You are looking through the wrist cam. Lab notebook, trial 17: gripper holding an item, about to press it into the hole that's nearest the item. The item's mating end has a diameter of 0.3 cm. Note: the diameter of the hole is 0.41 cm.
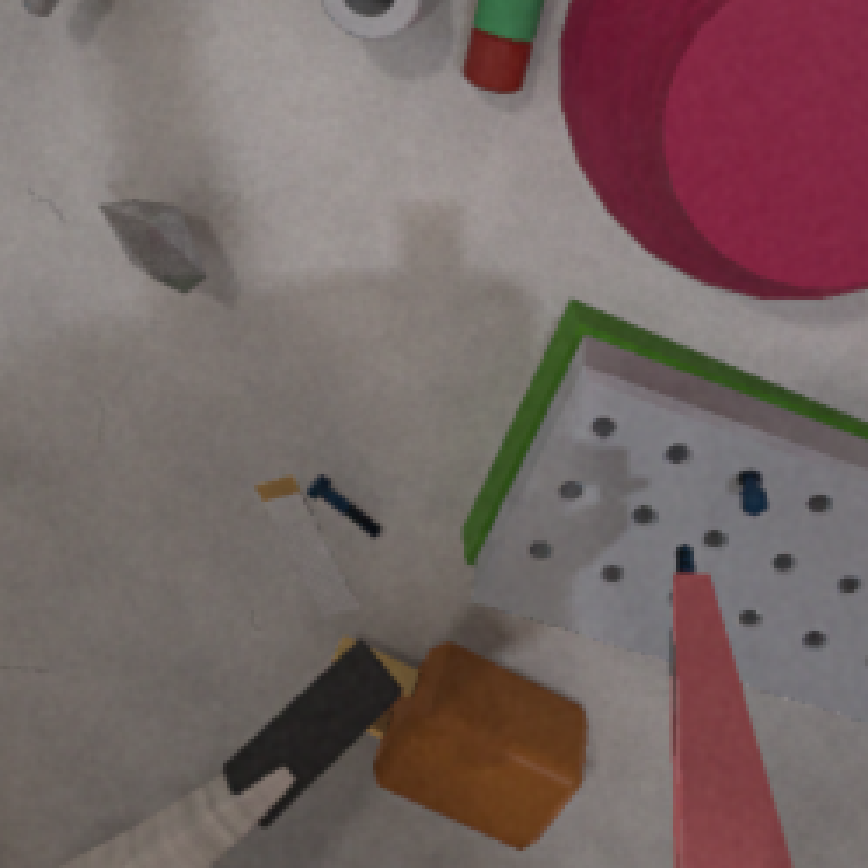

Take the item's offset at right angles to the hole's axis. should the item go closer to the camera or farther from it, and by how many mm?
closer to the camera, 3.6 mm

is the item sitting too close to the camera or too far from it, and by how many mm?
too far from the camera, 3.6 mm

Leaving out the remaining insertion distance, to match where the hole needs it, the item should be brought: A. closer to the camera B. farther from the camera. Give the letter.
A

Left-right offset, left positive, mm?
1.0 mm

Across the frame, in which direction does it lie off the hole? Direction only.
left

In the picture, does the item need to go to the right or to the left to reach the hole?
It needs to go to the right.
